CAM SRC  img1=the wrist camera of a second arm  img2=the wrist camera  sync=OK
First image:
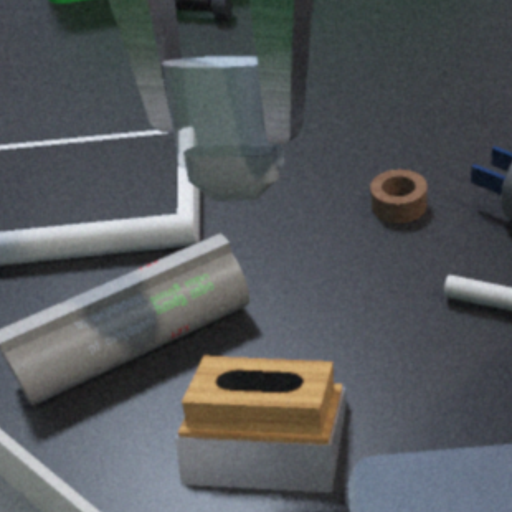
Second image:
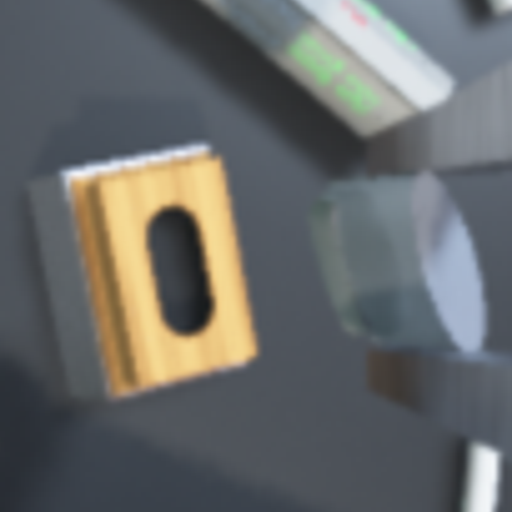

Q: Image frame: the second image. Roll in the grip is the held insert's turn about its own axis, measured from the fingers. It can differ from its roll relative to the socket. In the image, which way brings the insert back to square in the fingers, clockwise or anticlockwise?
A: clockwise
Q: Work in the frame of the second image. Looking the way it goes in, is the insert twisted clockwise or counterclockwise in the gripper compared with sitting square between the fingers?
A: It's twisted counterclockwise in the gripper.
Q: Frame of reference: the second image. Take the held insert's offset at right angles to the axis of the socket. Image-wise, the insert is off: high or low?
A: High
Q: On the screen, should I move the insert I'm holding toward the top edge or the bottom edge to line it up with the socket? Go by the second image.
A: bottom
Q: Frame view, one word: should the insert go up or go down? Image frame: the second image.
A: down
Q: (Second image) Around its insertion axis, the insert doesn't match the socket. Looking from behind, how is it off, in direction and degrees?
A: Counter-clockwise by 9°
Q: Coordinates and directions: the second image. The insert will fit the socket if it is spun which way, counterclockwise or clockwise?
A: clockwise
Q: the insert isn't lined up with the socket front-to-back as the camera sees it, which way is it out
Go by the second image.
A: back, away from the camera
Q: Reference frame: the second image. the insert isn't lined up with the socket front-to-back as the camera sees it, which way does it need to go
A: forward, toward the camera
